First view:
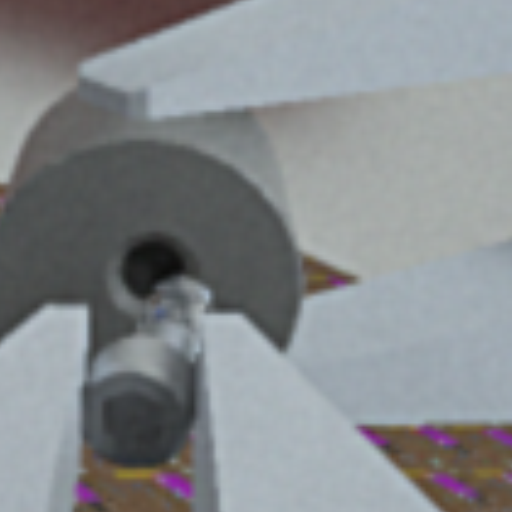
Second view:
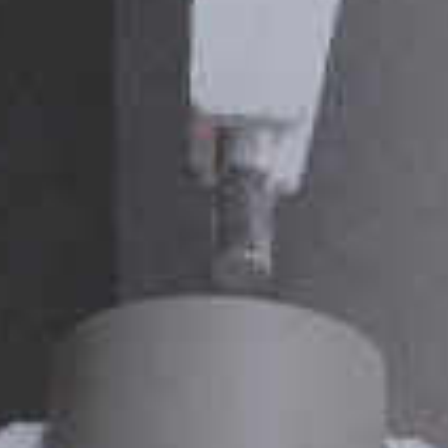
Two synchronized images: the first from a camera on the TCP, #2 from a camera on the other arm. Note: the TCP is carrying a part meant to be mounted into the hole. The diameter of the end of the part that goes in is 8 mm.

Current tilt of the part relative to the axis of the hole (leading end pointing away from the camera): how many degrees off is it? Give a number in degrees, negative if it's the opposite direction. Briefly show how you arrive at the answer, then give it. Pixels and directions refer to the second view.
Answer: Leading end at (240, 273)
20 mm back along its center line: (244, 150)
If it were straight, that would be at (245, 136)
The difference has a component of 12.8 px away from the camera
At about 4.13 px/mm, that's 12.8 / 4.13 = 3.1 mm
Its rear end leans asin(3.1 / 20) = 9° that way, so its leading end points toward the camera
So: -9
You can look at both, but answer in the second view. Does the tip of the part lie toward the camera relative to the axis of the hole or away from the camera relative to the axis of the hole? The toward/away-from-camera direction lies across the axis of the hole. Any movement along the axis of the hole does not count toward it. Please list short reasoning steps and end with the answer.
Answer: The second view: leading end at (240, 273), hole at (234, 362)
The first view: leading end at (180, 306), hole at (153, 276)
Let g be the gap along the axis, d the offset away from the second view's camera, and s the offset to the right in the second view
s ≈ 0.3 mm
In the second view it looks 11.2 mm out along the axis: 0.92 g - 0.39 d = 11.2
In the first view it looks 3.4 mm across the axis (right is positive): -1.0 d + 0.02 s = 3.4
Solving: g = 10.7 mm, d = -3.4 mm
So: Toward
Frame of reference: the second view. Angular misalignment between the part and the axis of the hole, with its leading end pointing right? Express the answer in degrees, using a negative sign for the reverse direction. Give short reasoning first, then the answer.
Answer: Leading end at (240, 273)
20 mm back along its center line: (244, 150)
If it were straight, that would be at (245, 136)
The difference has a component of 0.8 px left
At about 7.61 px/mm, that's 0.8 / 7.61 = 0.1 mm
Its rear end leans asin(0.1 / 20) = 0° that way
So: 0
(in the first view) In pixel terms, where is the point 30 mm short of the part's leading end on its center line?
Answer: (136, 409)
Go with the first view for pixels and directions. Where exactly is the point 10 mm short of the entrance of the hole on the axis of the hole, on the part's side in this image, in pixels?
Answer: (152, 305)
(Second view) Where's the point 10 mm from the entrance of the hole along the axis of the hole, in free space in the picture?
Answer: (236, 290)
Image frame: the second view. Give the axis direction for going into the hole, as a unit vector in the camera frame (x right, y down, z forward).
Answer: [-0.06, 0.93, -0.36]
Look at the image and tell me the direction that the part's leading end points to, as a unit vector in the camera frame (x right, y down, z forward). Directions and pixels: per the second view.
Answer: [-0.06, 0.86, -0.50]
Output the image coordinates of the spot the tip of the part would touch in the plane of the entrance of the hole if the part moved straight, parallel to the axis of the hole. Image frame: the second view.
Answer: (237, 351)
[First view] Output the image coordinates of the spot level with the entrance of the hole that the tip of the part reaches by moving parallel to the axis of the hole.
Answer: (180, 275)
